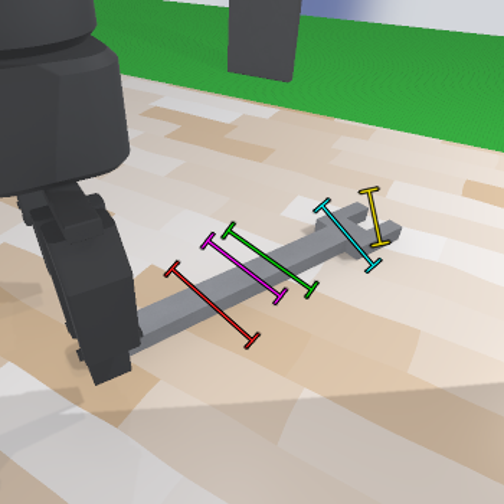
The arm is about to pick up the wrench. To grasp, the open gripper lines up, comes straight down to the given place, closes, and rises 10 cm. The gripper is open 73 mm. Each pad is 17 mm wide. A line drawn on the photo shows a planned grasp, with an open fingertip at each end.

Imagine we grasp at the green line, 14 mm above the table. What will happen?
The fingers miss it, and close on air.
